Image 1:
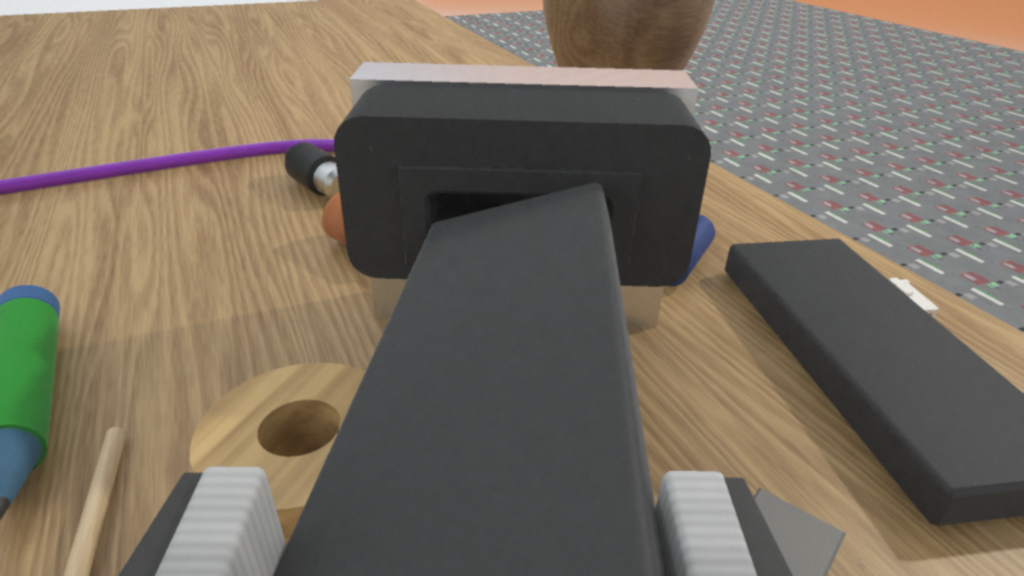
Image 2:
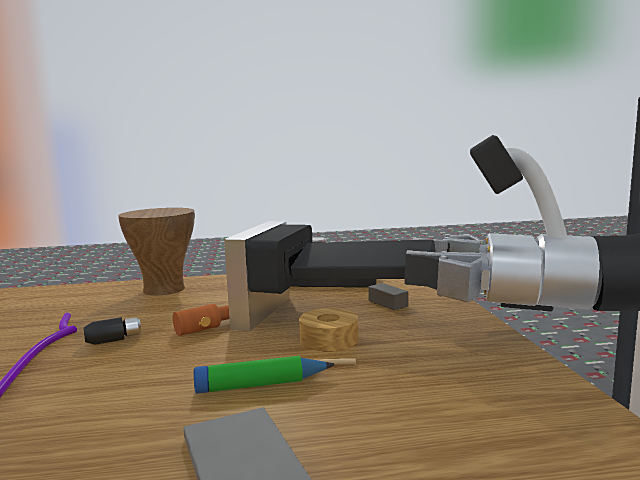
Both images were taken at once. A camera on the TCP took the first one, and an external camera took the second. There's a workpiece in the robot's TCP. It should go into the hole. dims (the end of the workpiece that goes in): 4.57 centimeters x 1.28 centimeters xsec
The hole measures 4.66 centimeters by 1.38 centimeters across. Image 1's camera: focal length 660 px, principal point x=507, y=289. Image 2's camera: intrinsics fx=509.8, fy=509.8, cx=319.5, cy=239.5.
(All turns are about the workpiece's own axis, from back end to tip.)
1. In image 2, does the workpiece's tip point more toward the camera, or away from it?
away

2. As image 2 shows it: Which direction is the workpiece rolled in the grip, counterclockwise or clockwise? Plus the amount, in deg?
counterclockwise, 18°
